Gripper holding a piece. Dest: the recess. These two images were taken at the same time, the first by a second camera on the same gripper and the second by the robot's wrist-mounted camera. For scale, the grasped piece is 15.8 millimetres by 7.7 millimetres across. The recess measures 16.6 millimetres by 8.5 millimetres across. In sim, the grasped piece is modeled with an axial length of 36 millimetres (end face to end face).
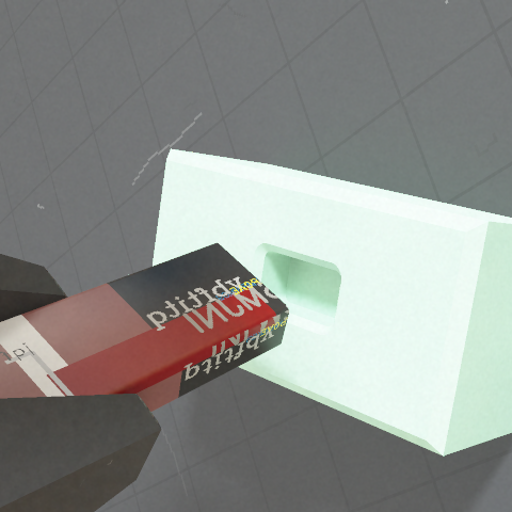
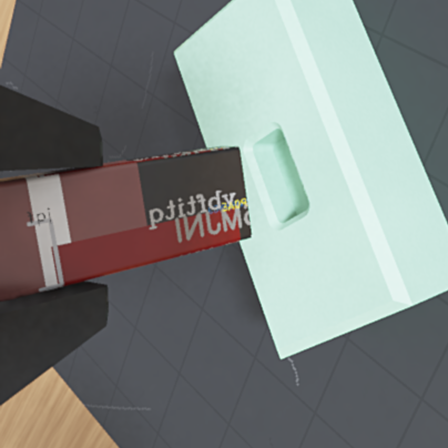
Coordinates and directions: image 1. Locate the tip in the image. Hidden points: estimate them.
(247, 293)

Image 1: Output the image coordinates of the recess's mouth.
(292, 287)

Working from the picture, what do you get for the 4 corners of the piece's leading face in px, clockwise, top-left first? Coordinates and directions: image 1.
(215, 240), (290, 308), (280, 347), (208, 280)

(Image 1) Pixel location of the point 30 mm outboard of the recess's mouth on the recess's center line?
(106, 291)

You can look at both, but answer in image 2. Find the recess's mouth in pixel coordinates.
(275, 176)

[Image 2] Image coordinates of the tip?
(236, 191)

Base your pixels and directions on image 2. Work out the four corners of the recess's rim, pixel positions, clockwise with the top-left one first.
(246, 146), (275, 125), (306, 208), (275, 226)

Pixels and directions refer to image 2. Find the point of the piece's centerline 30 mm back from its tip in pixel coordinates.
(37, 231)

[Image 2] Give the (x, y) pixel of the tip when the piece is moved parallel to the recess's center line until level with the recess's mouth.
(279, 187)

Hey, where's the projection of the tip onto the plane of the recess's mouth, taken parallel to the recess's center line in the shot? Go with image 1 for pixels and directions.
(302, 292)

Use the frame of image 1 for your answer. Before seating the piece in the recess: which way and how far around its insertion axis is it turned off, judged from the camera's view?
clockwise 25°

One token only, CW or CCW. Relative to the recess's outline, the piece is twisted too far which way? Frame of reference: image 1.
CW

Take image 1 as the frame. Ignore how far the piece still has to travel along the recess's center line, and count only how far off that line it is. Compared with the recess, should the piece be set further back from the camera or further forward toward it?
Further back

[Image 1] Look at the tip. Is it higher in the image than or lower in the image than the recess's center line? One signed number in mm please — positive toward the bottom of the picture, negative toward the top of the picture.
+1

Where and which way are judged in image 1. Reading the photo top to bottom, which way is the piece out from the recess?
Toward the bottom

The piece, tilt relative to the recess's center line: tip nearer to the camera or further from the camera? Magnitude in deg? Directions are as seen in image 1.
nearer, 7 deg

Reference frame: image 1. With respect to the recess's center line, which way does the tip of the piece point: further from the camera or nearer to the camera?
nearer

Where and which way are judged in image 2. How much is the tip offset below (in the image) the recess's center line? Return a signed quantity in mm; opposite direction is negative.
+2

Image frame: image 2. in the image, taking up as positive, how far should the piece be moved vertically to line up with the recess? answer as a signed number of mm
+2 mm
